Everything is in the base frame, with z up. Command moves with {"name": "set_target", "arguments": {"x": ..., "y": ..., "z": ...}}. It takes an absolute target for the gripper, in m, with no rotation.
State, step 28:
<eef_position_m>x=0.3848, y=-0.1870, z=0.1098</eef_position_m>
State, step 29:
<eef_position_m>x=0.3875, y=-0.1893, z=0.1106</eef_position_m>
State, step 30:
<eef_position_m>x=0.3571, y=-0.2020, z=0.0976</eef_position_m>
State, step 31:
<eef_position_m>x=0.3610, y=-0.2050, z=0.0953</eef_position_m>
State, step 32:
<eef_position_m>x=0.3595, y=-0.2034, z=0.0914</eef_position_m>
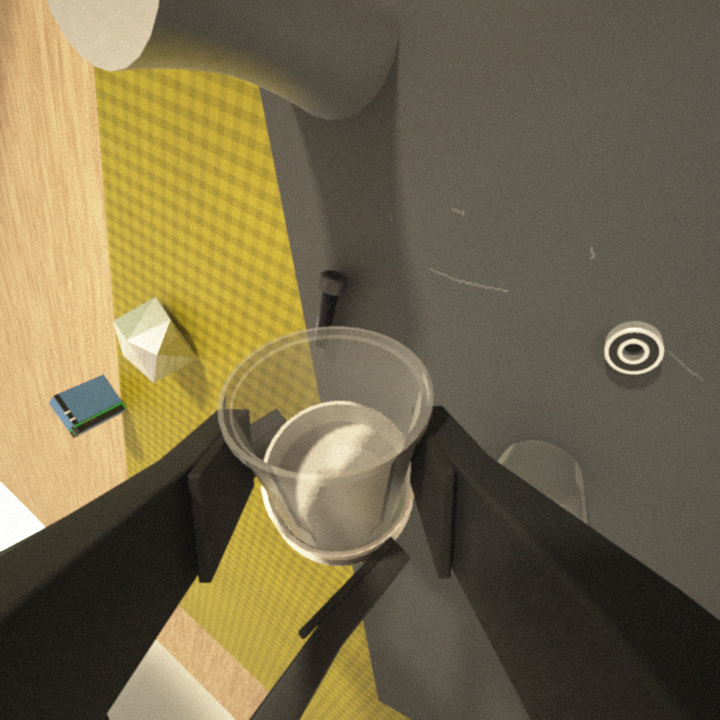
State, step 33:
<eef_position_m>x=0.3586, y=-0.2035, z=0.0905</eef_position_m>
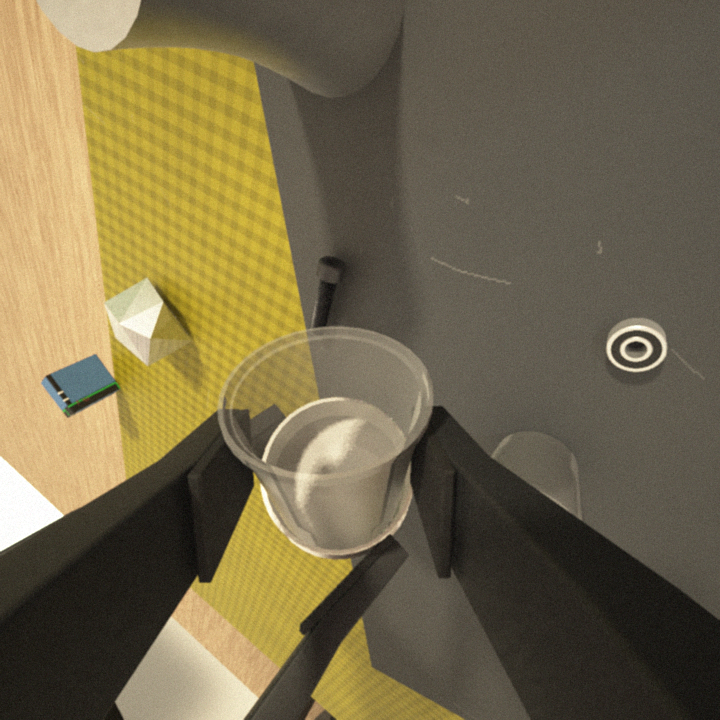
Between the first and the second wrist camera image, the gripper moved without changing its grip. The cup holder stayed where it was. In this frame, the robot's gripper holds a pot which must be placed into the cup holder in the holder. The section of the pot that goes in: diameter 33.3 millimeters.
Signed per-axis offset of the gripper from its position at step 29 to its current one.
x=-0.0289, y=-0.0142, z=-0.0201
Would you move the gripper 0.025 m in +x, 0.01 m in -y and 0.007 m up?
{"name": "set_target", "arguments": {"x": 0.3836, "y": -0.2135, "z": 0.0975}}
